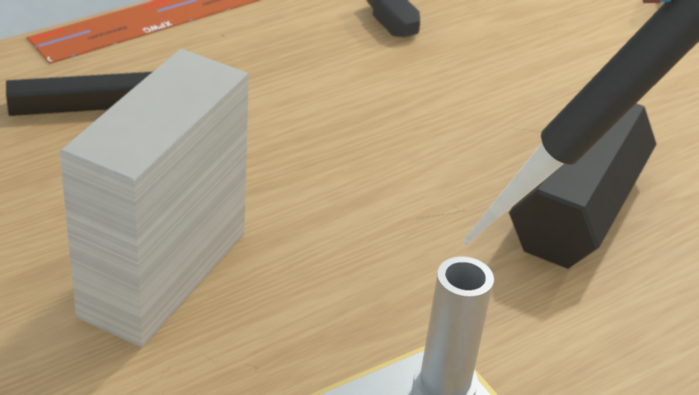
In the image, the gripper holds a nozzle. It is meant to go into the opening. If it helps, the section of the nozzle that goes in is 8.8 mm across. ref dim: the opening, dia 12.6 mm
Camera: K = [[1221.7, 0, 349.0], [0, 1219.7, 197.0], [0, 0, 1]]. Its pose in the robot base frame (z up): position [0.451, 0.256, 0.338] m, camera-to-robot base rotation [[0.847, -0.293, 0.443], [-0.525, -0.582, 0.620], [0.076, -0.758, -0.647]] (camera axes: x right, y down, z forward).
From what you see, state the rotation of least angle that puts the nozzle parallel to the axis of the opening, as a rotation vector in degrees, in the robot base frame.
[-19, -18, 0]
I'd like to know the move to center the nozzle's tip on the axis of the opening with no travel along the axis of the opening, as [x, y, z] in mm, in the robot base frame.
[-0.6, -3.7, 0.0]
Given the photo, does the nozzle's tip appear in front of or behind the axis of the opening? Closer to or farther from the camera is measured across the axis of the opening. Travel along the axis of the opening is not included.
behind
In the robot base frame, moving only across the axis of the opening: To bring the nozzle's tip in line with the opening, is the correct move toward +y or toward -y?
-y
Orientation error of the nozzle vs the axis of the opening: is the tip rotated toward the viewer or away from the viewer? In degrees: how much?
away, 1 deg
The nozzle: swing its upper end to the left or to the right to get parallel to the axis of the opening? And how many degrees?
left, 26 deg
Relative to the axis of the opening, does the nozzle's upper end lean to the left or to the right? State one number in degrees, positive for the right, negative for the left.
+26
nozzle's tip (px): x=465, y=242
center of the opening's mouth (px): x=465, y=276
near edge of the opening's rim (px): x=463, y=290
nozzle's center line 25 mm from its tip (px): x=512, y=193
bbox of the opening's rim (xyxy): [445, 261, 486, 290]
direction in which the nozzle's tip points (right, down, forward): [-0.49, 0.59, 0.64]
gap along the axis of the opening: 11 mm
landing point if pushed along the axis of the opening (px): x=460, y=268
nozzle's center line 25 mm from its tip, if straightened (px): x=477, y=178
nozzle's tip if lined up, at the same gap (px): x=470, y=250
